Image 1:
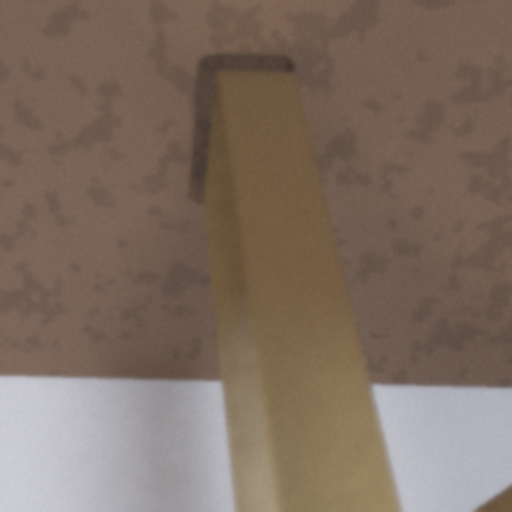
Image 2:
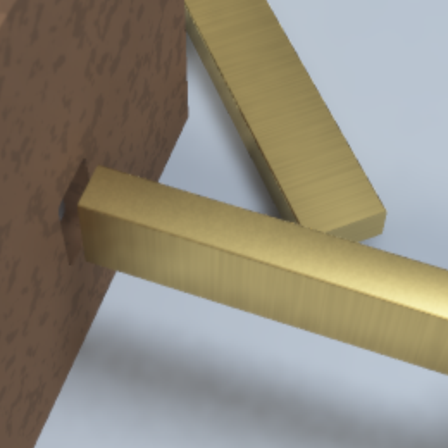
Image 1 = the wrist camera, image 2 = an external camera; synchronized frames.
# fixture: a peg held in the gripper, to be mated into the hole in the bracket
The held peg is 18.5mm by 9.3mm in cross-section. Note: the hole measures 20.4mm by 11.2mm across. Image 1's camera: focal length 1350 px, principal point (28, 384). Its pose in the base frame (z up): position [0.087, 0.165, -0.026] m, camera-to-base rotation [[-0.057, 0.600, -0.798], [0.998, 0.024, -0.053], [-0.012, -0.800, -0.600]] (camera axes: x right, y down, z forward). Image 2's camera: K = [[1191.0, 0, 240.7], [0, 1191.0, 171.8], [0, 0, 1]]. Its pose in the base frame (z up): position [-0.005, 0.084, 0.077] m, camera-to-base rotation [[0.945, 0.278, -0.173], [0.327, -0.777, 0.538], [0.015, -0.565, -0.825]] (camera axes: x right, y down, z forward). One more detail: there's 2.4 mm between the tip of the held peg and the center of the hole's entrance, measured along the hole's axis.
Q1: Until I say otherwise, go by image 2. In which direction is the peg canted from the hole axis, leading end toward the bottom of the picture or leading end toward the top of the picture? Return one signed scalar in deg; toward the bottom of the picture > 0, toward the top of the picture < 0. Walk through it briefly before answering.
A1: Leading end at (91, 214)
50 mm back along its center line: (363, 297)
If it were straight, that would be at (363, 297)
The difference has a component of 0.1 px toward the bottom of the picture
At about 5.9 px/mm, that's 0.1 / 5.9 = 0.0 mm
Its back end leans asin(0.0 / 50) = 0° that way
Final answer: 0
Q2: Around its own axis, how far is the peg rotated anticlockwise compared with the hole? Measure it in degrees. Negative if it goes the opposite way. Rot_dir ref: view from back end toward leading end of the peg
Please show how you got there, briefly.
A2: Across its leading end, its midline runs from (81, 234) to (102, 193)
Matched to the hole, that would run from (81, 235) to (102, 193)
So it's rolled about 1° clockwise
Final answer: -1
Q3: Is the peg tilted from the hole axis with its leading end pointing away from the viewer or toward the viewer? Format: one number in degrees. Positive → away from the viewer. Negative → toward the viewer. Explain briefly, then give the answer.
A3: If it were straight, the peg would be seen about 74° from end-on
It's seen about 74° from end-on
Its back end leans 74 - 74 = 0°
Final answer: 0
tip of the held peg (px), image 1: (248, 142)
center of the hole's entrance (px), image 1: (239, 134)
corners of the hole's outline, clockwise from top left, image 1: (199, 56), (294, 57), (277, 207), (189, 205)
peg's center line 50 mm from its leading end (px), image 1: (289, 390)
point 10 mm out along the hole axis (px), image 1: (245, 172)
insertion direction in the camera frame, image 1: [0.06, -0.60, 0.80]
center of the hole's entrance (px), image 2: (77, 214)
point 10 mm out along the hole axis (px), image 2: (130, 230)
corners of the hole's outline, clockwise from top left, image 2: (84, 156), (95, 219), (70, 268), (58, 208)
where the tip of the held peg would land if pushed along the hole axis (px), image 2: (79, 210)
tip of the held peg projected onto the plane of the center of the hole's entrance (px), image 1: (246, 133)
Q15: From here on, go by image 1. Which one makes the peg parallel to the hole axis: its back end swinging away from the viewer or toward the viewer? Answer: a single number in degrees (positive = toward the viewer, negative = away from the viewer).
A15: 0
